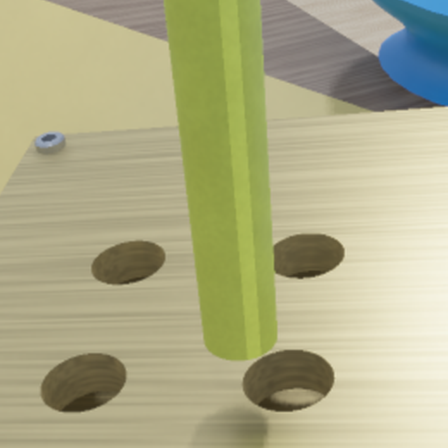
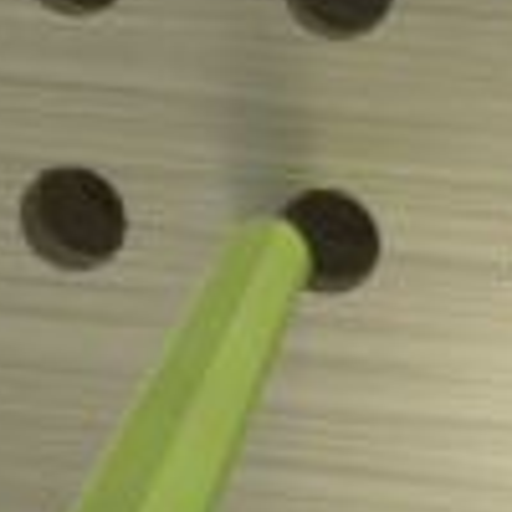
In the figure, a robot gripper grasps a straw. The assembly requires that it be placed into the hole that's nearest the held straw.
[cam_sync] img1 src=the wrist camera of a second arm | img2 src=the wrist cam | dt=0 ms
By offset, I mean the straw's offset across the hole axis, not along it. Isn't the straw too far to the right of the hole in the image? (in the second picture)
No

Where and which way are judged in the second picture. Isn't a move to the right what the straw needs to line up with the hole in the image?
Yes

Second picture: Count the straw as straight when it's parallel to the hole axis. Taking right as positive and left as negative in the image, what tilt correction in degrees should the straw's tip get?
4°

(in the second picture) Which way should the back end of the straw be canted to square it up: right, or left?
It should be canted left.

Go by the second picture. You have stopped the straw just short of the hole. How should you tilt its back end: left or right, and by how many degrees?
Left, 4°
